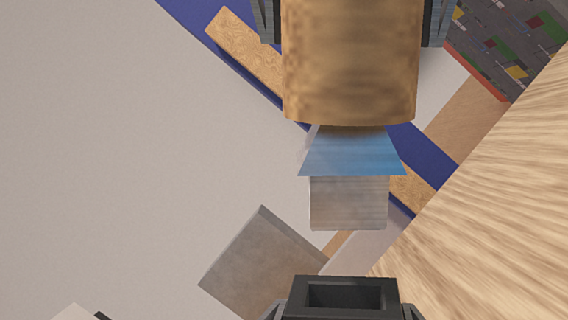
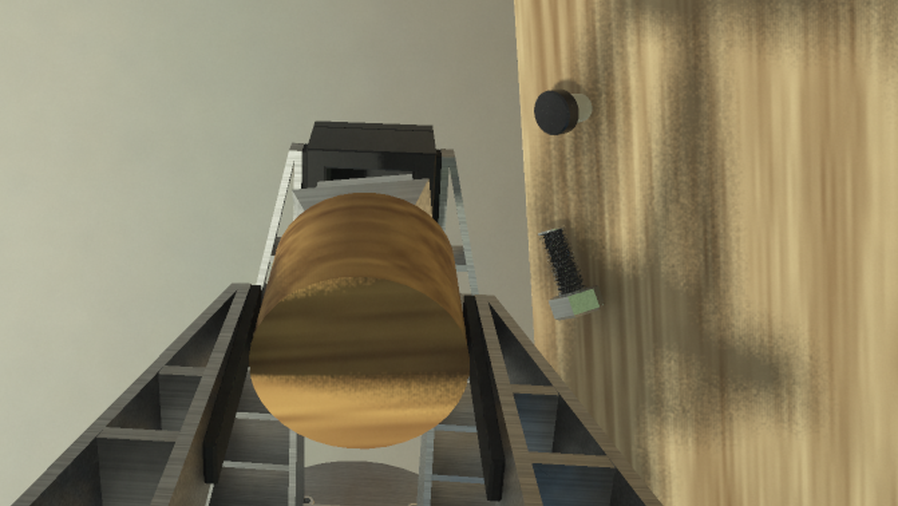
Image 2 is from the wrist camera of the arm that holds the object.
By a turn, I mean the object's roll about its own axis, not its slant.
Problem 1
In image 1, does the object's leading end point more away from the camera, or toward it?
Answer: away
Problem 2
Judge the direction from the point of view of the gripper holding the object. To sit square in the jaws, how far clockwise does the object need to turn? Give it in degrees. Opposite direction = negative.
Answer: 8
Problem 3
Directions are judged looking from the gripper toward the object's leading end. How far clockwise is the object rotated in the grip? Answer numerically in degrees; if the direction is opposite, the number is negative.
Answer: -8
